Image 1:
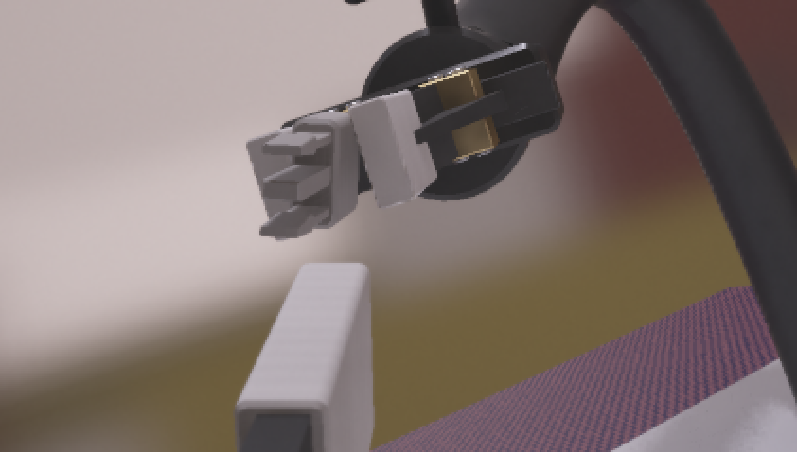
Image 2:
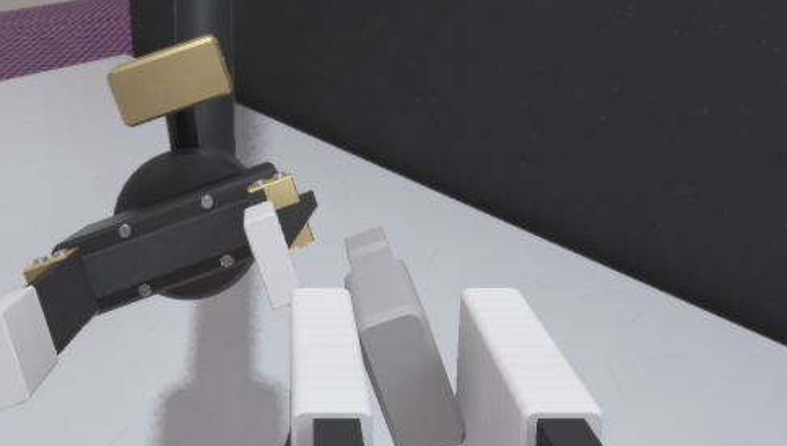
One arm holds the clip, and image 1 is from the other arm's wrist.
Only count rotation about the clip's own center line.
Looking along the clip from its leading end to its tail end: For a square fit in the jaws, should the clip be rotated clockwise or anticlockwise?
anticlockwise
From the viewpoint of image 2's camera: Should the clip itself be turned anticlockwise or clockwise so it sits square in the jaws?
clockwise
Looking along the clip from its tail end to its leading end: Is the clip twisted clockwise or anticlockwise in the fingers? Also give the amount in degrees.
anticlockwise, 20 degrees
